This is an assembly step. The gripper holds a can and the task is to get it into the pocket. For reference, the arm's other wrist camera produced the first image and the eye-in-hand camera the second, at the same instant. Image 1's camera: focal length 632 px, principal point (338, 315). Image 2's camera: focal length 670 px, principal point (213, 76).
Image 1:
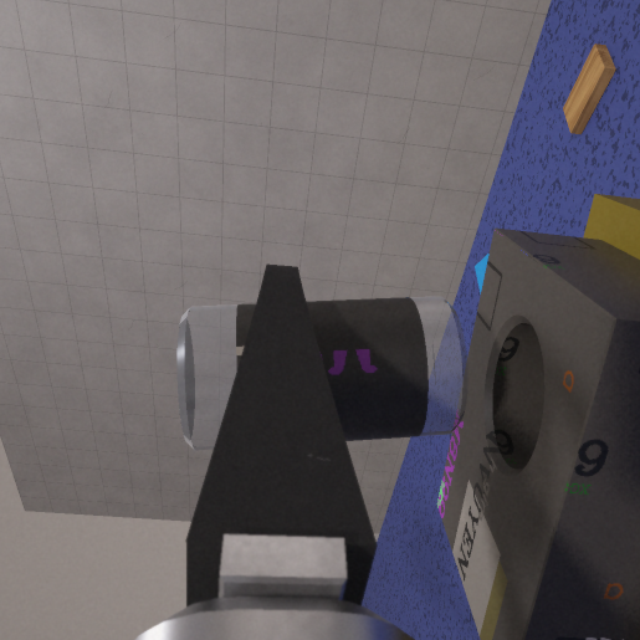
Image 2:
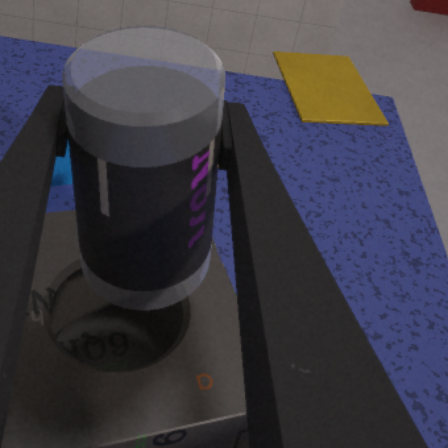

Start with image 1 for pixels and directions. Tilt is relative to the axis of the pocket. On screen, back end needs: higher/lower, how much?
Higher, 8°
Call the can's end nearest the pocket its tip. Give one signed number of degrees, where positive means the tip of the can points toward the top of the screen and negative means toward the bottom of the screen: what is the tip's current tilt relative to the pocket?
8
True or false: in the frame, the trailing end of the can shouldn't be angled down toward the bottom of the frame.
True
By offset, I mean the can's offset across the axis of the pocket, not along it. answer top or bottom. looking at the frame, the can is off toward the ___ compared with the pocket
top
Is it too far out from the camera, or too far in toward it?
Too far in toward the camera, 1.9 mm.
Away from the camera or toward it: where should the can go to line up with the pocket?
Away from it
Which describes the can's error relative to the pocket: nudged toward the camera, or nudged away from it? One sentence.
It's nudged toward the camera.
